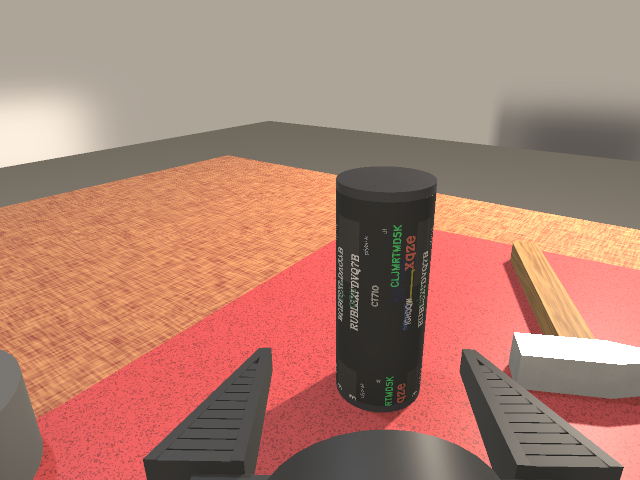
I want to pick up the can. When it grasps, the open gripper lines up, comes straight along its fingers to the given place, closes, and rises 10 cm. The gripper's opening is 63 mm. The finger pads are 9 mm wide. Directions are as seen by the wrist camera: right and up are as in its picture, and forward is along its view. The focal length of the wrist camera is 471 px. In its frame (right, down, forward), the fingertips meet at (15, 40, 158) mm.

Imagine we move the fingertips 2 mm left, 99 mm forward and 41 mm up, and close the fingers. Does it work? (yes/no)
no

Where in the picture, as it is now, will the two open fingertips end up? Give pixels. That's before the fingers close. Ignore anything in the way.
(287, 238) and (403, 238)

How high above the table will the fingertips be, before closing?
102 mm
